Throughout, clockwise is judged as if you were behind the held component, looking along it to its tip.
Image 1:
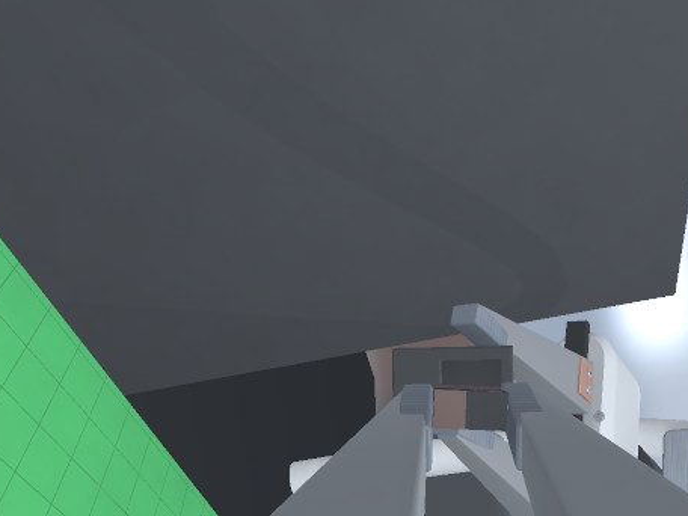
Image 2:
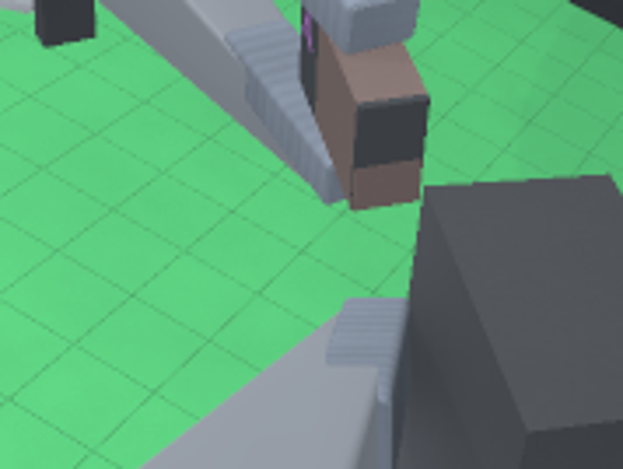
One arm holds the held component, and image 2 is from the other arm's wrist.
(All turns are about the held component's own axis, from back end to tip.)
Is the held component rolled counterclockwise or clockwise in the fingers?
clockwise
